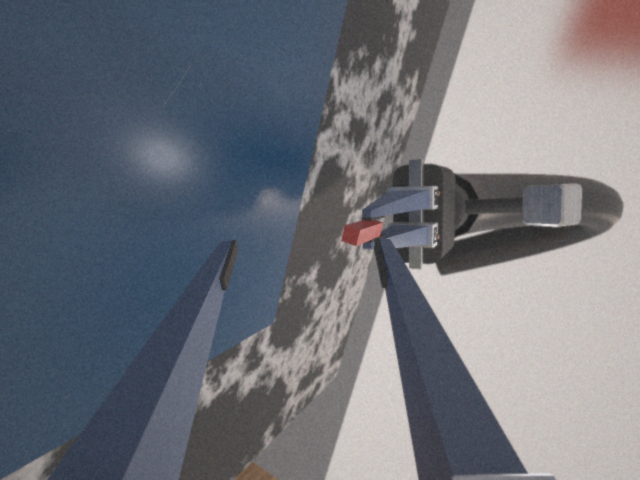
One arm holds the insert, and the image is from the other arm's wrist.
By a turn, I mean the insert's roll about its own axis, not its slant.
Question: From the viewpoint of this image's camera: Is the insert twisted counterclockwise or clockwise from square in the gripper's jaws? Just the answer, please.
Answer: Clockwise
